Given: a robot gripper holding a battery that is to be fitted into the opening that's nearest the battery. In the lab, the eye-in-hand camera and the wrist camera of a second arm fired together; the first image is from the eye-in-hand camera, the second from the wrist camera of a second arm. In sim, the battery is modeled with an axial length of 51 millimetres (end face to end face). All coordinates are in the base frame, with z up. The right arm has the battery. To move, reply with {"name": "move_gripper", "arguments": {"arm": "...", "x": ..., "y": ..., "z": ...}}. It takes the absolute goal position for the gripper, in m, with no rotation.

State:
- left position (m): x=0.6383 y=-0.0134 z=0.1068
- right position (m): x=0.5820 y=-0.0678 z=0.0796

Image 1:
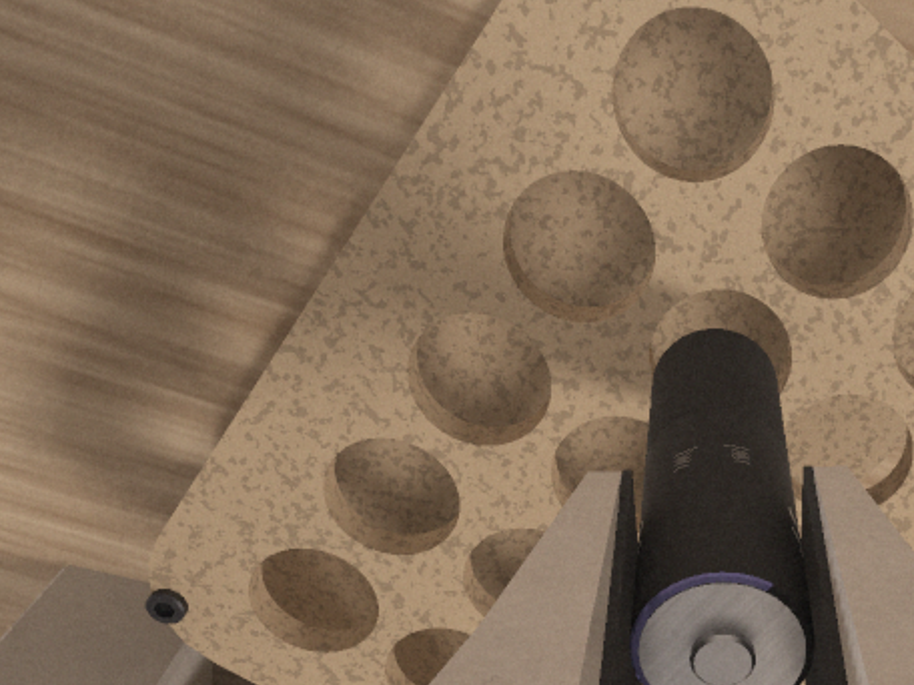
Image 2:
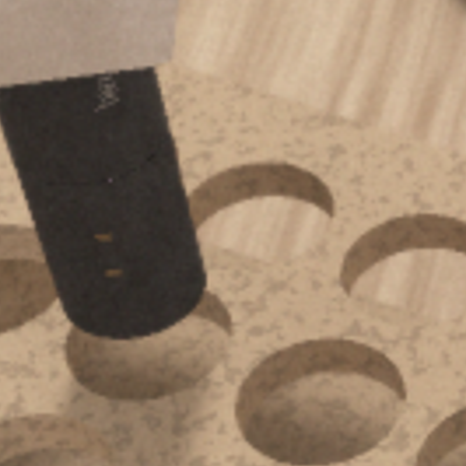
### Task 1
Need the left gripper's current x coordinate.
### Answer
0.6383
